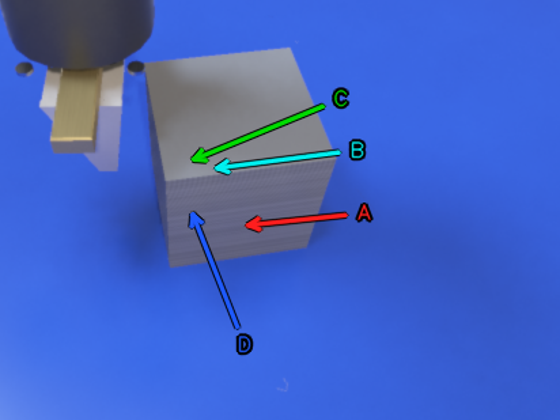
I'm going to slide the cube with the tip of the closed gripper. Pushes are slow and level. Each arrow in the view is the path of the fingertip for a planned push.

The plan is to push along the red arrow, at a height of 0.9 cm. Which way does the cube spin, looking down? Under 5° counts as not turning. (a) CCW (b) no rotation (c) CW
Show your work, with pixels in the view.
The push goes from [345, 215] to [248, 225].
In the view, it goes mostly left.
The center of mass is at [228, 159]. Projected to the push's height, it's at [226, 188].
The push's line passes below the center of mass.
Pushing left, below the center of mass, turns it clockwise.
Answer: c
